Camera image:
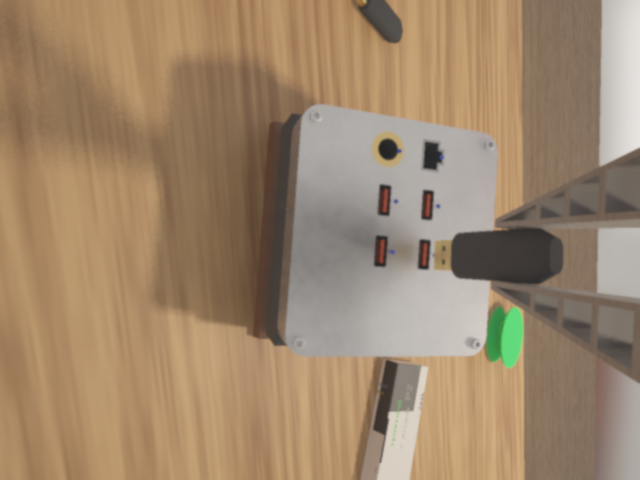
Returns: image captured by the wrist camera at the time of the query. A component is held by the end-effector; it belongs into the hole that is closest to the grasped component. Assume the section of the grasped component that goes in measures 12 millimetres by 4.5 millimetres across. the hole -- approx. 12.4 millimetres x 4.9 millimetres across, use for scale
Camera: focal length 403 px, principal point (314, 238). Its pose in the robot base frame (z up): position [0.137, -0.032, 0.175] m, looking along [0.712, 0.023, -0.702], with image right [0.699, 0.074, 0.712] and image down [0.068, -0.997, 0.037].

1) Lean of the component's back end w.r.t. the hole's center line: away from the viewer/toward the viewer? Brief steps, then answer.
Tip at (438, 255)
50 mm back along its center line: (556, 255)
If it were straight, that would be at (536, 262)
The difference has a component of 21.6 px away from the viewer
At about 2.76 px/mm, that's 21.6 / 2.76 = 7.8 mm
Its back end leans asin(7.8 / 50) = 9° that way, so its tip points toward the viewer
Final answer: away

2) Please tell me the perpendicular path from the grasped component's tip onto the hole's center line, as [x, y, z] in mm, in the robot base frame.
[0.0, 0.0, 0.0]

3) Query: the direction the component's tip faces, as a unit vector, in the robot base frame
[0.35, -0.05, -0.93]

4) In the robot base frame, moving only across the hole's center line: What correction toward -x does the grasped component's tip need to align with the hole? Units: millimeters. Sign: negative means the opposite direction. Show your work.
Move toward the bottom of the picture ≈ 0.0 mm, along [0.00, -1.00, 0.00]
Move away from the viewer ≈ 0.0 mm, along [0.87, 0.00, 0.49]
x: 0.0 × 0.0 + 0.0 × 0.87 = 0.0 mm
Final answer: 0.0

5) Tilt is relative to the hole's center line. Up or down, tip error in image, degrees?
Down 3°

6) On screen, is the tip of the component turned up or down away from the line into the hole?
down

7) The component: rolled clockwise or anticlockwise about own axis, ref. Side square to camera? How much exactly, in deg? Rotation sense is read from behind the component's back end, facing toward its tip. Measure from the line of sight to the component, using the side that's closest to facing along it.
clockwise, 3°

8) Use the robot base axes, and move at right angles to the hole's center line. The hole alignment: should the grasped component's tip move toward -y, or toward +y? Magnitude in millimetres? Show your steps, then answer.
Move toward the bottom of the picture ≈ 0.0 mm, along [0.00, -1.00, 0.00]
Move away from the viewer ≈ 0.0 mm, along [0.87, 0.00, 0.49]
y: 0.0 × -1.0 + 0.0 × 0.0 = 0.0 mm
Final answer: 0.0 mm

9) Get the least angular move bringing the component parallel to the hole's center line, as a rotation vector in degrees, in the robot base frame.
[2, -9, 1]

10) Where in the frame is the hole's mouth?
(424, 254)

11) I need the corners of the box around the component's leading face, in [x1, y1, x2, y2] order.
[433, 240, 442, 270]

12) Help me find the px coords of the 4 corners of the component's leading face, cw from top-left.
(434, 240), (442, 241), (441, 270), (433, 269)

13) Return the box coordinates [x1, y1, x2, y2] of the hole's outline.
[418, 239, 430, 269]

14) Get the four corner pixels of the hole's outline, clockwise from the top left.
(420, 239), (430, 240), (428, 269), (418, 268)

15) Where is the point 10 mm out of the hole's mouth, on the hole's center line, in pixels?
(437, 255)

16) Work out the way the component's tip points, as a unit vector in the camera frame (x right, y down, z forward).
[-0.42, 0.04, 0.91]

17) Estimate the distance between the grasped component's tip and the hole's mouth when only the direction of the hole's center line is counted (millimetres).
10.5 mm

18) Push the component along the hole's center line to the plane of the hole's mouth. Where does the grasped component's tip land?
(424, 254)

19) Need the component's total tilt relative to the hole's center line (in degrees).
9°
